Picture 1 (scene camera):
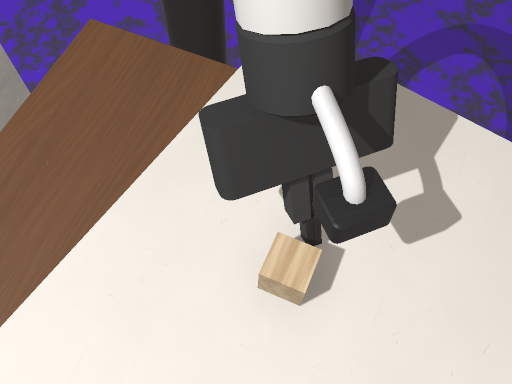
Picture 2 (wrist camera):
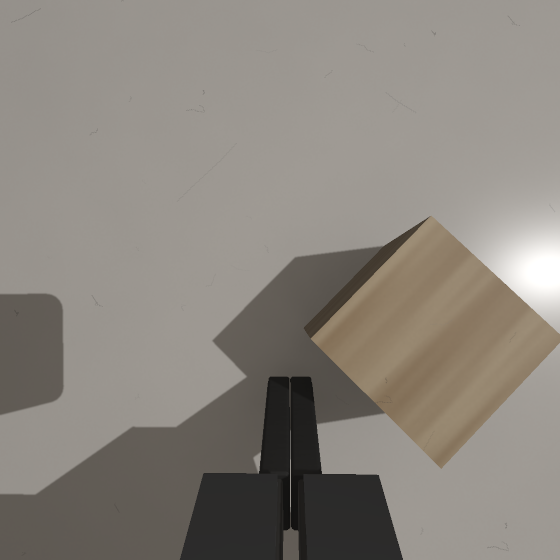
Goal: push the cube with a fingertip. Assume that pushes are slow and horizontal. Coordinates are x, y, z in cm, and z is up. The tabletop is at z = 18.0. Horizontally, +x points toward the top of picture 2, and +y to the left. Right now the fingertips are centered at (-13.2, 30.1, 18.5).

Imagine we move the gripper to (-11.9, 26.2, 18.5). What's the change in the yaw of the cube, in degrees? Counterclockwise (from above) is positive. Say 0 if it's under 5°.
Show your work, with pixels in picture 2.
The push goes from (290, 399) to (415, 357).
In picture 2, it goes mostly right.
The center of mass is at (406, 332). Projected to the push's height, it's at (391, 328).
The push's line passes below the center of mass.
Pushing right, below the center of mass, turns it counterclockwise.
Answer: 34
